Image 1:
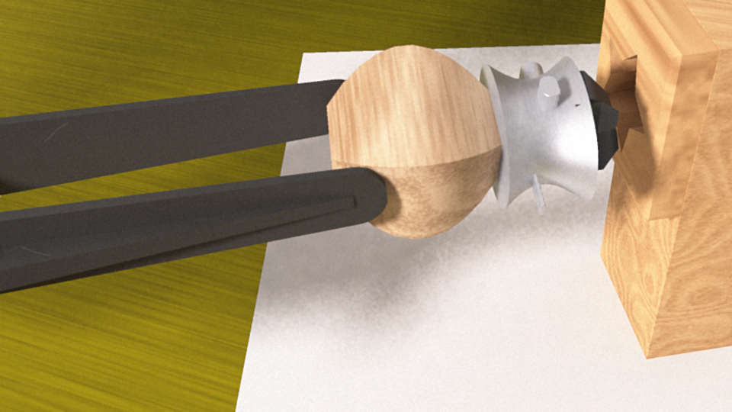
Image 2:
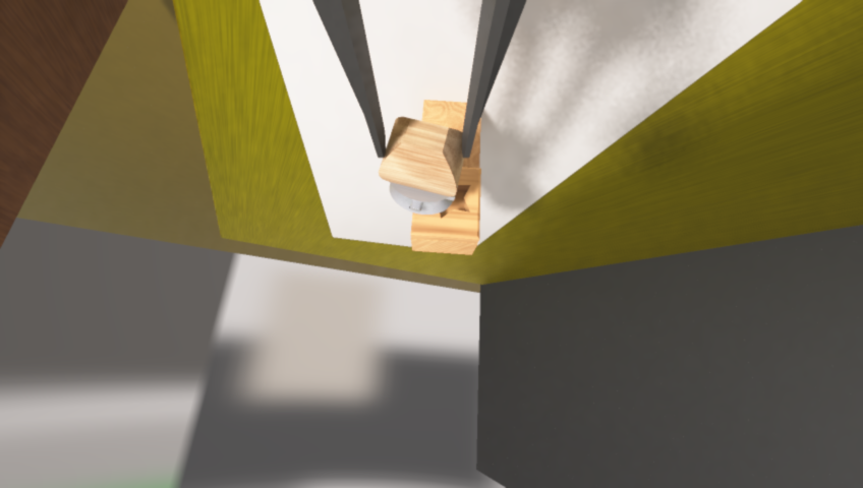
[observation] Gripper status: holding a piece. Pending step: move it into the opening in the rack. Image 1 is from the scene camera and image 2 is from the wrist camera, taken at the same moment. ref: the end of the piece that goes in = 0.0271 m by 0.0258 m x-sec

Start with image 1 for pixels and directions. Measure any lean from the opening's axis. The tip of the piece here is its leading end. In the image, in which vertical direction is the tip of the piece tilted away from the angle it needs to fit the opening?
Down

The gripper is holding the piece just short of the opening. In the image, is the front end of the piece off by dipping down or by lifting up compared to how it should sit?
down

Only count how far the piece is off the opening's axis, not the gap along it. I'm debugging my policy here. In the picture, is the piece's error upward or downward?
Downward

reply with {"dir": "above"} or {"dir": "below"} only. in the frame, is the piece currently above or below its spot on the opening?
{"dir": "below"}

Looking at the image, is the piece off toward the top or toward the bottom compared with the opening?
It's off toward the bottom of the image.

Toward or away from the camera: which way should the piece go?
Away from the camera

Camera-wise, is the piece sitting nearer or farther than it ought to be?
nearer
